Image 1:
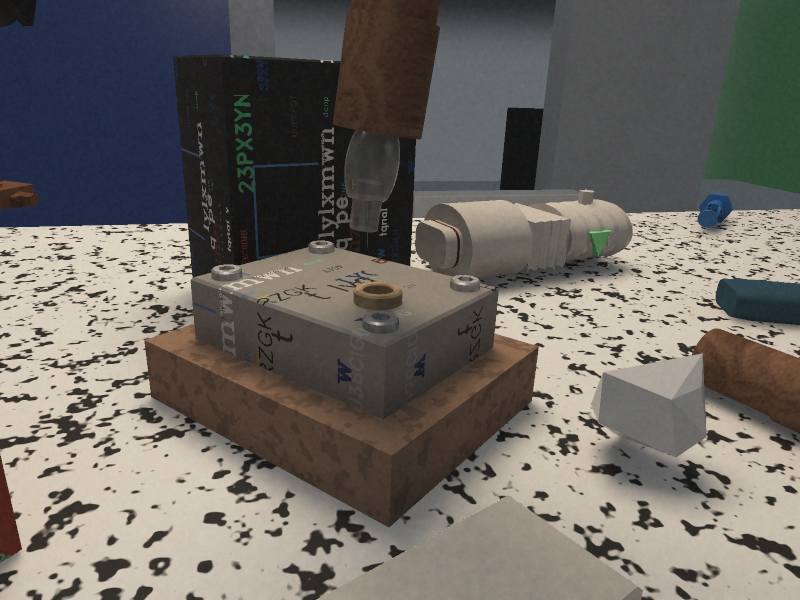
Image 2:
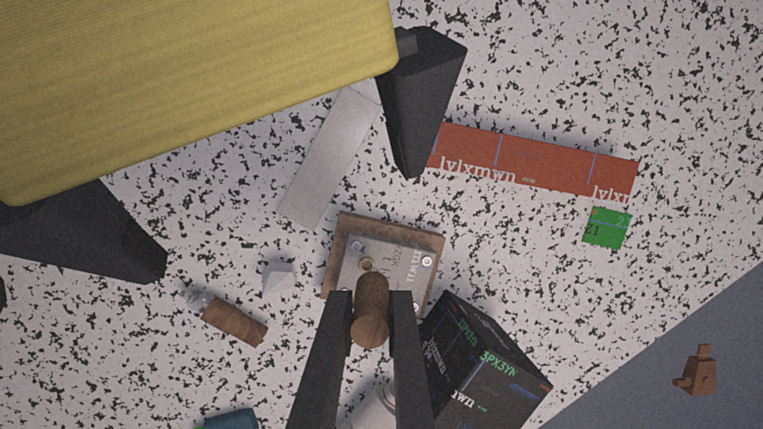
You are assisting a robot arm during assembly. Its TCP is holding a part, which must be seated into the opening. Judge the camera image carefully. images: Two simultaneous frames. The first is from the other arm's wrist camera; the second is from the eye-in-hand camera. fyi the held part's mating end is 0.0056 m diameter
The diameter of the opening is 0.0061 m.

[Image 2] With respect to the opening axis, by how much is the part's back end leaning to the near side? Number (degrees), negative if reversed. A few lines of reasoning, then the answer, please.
If it were straight, the part would be seen about 20° from end-on
It's seen about 24° from end-on
Its back end leans 24 - 20 = 4° to the far side, so its tip points to the near side
Answer: -4
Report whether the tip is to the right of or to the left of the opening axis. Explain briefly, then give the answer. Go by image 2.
Tip at [373, 271], opening at [366, 266]
Gap along the axis ≈ 12.1 mm
Pushed straight in, it lands at [372, 264]
Its miss has a component of 5.5 px right
Scale that way ≈ 1.73 px/mm
Offset = 5.5 / 1.73 = 3.2 mm
Answer: Right
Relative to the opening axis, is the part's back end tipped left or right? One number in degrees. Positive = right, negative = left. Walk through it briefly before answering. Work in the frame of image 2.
Tip at [373, 271]
50 mm back along its center line: [370, 321]
If it were straight, that would be at [383, 312]
The difference has a component of 14.4 px left
At about 2.48 px/mm, that's 14.4 / 2.48 = 5.8 mm
Its back end leans asin(5.8 / 50) = 7° that way, so its tip points right
Answer: -7
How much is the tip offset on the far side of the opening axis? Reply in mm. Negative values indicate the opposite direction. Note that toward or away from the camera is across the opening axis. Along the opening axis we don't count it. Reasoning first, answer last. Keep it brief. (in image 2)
Image 2: tip at [373, 271], opening at [366, 266]
Image 1: tip at [363, 228], opening at [378, 288]
Let g be the gap along the axis, d the offset away from image 2's camera, and s the offset to the right in image 2
s ≈ 3.2 mm
In image 2 it looks 3.4 mm out along the axis: 0.32 g + 0.95 d - 0.02 s = 3.4
In image 1 it looks 11.5 mm out along the axis: 0.95 g + 0.32 d + 0.07 s = 11.5
Solving: g = 12.0 mm, d = -0.4 mm
Answer: -0.4
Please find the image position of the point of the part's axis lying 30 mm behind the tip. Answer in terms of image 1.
[387, 63]
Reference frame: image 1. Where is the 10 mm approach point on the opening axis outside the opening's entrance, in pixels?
[379, 239]
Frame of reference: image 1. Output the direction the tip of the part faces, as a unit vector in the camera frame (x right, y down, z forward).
[-0.16, 0.93, 0.32]
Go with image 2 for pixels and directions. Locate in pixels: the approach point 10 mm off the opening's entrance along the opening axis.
[367, 271]
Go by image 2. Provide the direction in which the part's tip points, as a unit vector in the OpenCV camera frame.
[0.00, -0.27, 0.96]
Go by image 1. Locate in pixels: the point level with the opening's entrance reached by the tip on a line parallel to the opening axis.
[362, 287]
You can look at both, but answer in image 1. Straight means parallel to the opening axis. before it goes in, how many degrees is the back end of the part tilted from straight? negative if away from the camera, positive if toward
-2°
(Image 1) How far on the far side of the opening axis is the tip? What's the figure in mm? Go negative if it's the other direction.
+0.3
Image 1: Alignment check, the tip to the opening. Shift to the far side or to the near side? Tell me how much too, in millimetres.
Near side, 0.3 mm
